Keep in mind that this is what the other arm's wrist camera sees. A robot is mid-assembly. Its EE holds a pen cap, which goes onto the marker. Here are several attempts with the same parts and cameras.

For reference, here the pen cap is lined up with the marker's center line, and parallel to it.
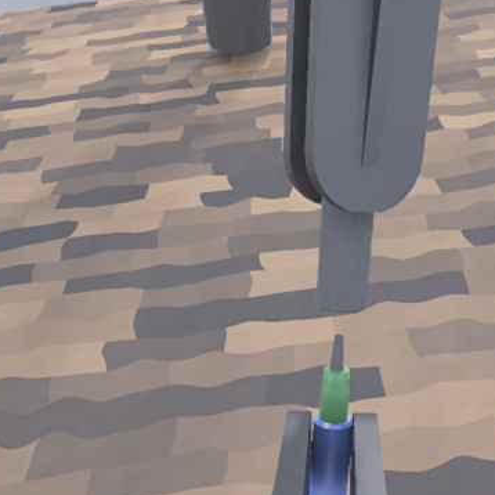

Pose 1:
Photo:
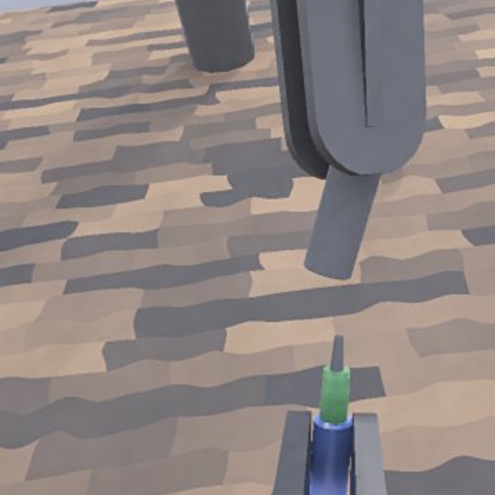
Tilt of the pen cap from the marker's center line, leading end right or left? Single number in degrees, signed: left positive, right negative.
12
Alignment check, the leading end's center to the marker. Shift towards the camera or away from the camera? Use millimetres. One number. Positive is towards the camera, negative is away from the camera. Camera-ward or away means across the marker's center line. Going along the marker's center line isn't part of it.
4.0
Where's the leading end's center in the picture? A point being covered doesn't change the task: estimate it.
(326, 271)

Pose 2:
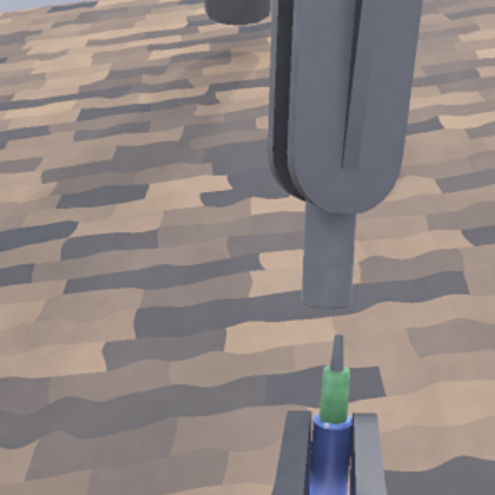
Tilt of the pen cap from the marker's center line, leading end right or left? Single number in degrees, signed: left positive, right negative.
-1
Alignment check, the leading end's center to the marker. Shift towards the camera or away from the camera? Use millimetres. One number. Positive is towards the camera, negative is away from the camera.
1.9
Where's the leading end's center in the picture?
(326, 304)

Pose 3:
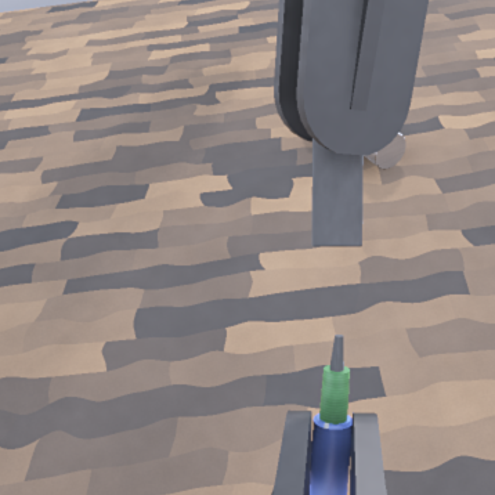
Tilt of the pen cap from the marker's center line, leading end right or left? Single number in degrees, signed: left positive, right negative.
-3
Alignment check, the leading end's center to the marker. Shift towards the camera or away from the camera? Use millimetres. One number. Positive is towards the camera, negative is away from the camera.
3.8
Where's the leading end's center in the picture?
(337, 246)

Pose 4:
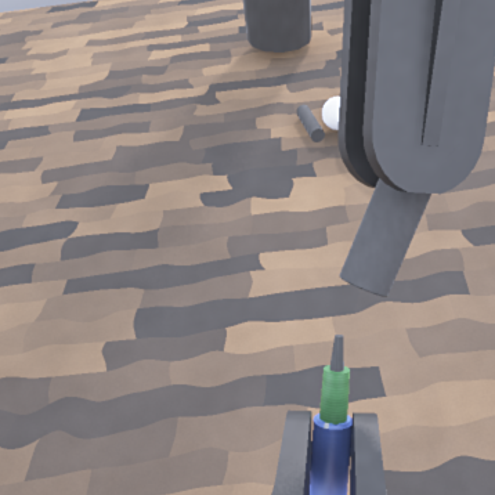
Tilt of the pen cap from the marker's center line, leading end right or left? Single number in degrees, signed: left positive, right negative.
18
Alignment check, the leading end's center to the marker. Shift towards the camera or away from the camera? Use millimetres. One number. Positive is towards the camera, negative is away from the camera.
-2.5
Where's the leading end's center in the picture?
(363, 286)

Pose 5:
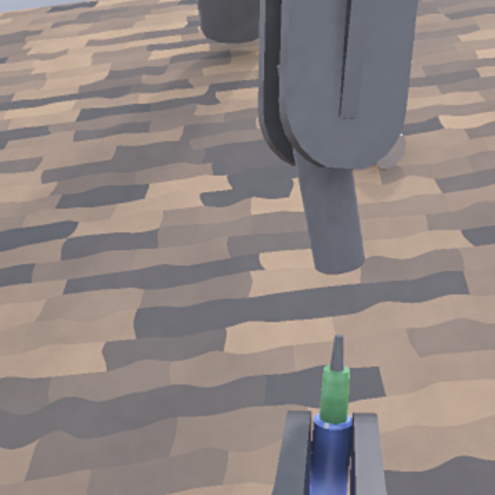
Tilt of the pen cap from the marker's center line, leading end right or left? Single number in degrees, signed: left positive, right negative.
-12
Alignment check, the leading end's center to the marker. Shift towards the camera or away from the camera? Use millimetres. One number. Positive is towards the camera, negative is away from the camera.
1.5
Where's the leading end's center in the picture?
(340, 264)

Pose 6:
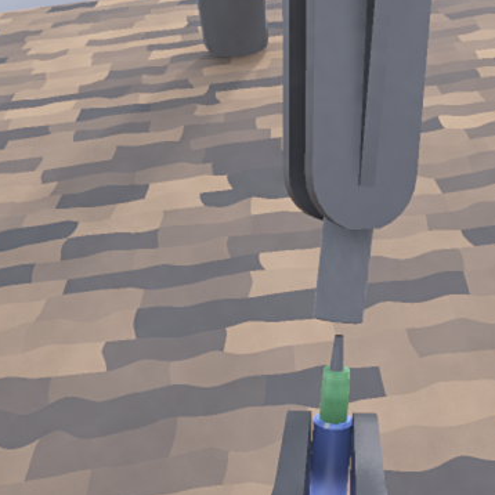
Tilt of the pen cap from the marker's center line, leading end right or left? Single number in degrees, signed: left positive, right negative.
2
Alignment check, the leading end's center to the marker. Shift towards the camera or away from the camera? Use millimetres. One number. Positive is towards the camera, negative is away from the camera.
1.3
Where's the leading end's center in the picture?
(337, 320)

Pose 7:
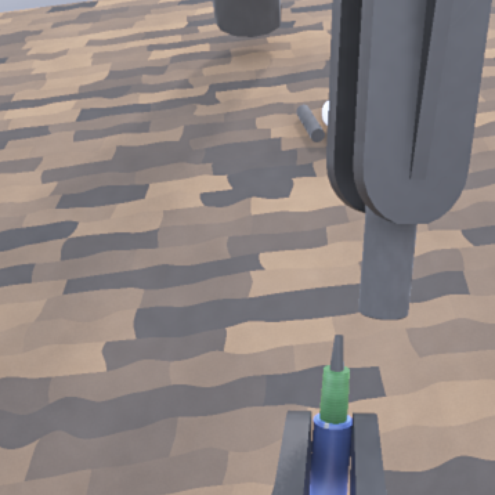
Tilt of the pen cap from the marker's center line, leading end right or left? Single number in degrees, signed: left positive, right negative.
0
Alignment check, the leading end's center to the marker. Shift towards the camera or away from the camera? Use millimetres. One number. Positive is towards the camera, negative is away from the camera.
2.6
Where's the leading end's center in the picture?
(383, 313)
